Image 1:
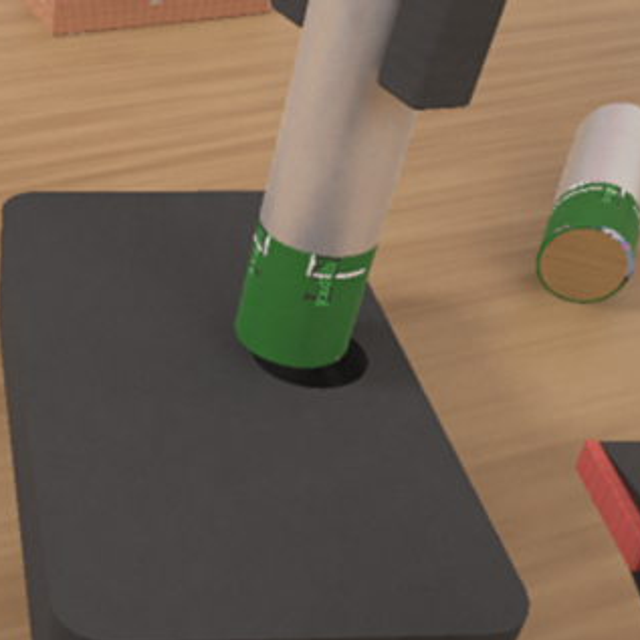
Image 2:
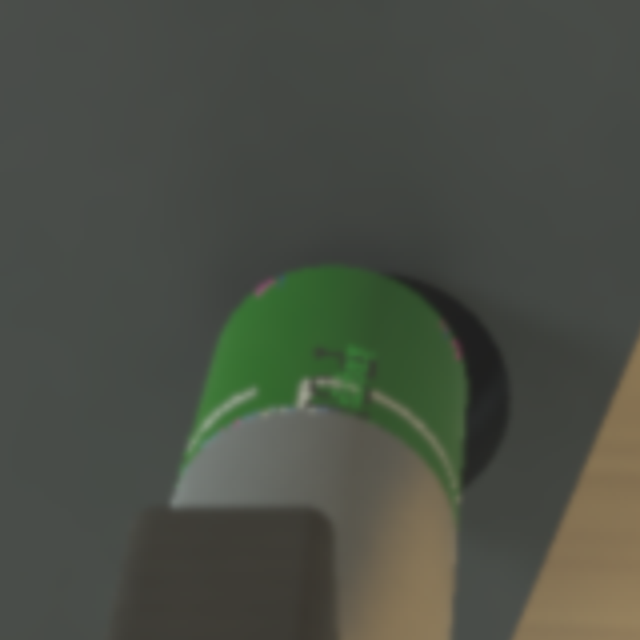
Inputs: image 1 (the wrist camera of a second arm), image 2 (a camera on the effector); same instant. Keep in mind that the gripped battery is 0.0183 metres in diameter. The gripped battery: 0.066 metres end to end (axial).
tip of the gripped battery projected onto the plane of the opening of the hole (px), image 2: [343, 369]
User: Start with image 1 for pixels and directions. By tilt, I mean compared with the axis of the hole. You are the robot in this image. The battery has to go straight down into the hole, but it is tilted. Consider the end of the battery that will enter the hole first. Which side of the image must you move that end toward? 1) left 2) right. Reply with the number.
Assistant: 2
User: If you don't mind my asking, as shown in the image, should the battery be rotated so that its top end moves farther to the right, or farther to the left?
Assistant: Its top end should move 2° farther to the left.
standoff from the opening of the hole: 2.7 mm
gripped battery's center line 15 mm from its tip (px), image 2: [321, 493]
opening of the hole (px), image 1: [309, 353]
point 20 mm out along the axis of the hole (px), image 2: [353, 539]
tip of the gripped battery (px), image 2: [339, 386]
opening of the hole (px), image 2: [382, 398]
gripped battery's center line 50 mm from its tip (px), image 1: [369, 37]
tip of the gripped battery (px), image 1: [290, 336]
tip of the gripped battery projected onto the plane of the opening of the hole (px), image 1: [287, 349]
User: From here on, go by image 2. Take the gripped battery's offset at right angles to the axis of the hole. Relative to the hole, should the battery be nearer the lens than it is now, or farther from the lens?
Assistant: Farther
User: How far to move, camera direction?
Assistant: 1.5 mm away from the camera.
